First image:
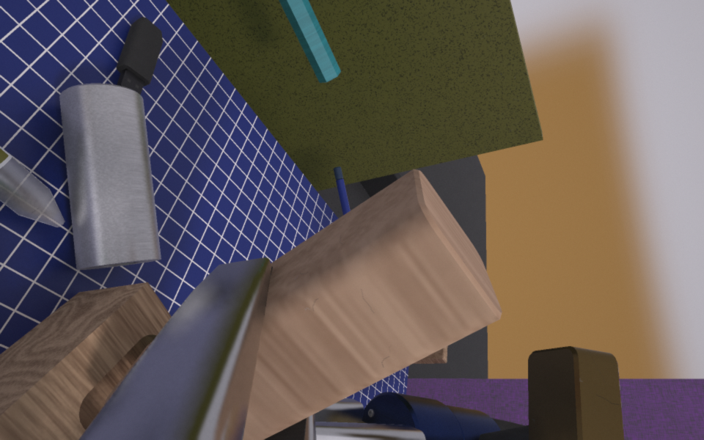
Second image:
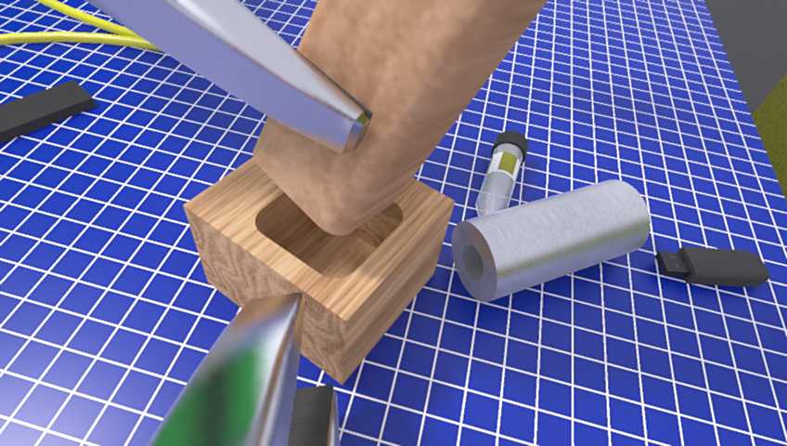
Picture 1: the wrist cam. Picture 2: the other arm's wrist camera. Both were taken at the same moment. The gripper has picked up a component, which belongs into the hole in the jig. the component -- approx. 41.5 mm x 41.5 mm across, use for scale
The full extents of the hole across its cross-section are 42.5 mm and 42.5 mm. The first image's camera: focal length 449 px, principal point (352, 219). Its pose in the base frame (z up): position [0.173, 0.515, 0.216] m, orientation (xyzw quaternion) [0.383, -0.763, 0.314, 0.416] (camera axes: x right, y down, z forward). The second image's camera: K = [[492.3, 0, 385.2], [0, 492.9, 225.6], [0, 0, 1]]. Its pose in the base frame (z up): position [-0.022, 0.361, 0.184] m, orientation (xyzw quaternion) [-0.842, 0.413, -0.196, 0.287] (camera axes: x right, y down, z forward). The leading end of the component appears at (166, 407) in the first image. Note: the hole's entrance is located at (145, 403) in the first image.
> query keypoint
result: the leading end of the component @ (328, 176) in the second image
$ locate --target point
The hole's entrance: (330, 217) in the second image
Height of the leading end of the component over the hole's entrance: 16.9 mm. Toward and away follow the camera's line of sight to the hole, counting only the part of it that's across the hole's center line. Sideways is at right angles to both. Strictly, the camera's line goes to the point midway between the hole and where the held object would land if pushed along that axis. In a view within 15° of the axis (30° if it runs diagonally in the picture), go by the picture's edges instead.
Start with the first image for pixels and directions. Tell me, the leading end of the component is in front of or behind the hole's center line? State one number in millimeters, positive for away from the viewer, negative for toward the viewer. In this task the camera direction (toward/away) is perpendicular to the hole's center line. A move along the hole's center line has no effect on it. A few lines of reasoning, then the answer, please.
The first image: leading end at (166, 407), hole at (145, 403)
The second image: leading end at (328, 176), hole at (330, 217)
Let g be the gap along the axis, d the offset away from the first image's camera, and s the offset downward in the first image
s ≈ 1.2 mm
In the first image it looks 7.7 mm out along the axis: 0.62 g + 0.79 d = 7.7
In the second image it looks 13.7 mm out along the axis: 0.66 g - 0.75 d + 0.03 s = 13.7
Solving: g = 16.8 mm, d = -3.4 mm
So: -3.4
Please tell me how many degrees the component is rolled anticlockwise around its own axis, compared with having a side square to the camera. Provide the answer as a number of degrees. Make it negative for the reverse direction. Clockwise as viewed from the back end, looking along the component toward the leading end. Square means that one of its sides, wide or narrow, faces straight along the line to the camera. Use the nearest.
25
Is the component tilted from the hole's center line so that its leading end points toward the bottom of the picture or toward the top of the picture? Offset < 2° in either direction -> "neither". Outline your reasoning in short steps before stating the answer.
Leading end at (166, 407)
50 mm back along its center line: (265, 349)
If it were straight, that would be at (271, 411)
The difference has a component of 62.5 px toward the top of the picture
At about 3.17 px/mm, that's 62.5 / 3.17 = 19.7 mm
Its back end leans asin(19.7 / 50) = 23° that way, so its leading end points toward the bottom of the picture
So: Down
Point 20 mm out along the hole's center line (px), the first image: (180, 404)
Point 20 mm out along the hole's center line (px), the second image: (331, 177)
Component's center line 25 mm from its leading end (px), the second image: (360, 122)
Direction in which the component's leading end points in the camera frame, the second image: [-0.48, 0.60, 0.64]
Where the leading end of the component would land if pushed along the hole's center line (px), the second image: (327, 210)
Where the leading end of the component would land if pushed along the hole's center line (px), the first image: (137, 406)
